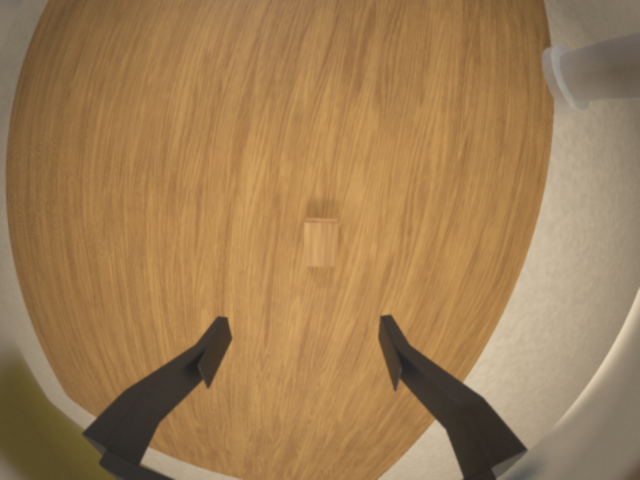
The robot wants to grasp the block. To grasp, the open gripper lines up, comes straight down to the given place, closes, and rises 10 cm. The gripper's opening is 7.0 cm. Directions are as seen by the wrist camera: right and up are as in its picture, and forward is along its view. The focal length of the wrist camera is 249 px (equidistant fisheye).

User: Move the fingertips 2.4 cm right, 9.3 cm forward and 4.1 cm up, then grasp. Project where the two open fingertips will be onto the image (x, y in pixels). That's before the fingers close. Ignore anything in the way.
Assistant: [296, 241] and [381, 239]

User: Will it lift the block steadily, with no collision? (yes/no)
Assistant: yes
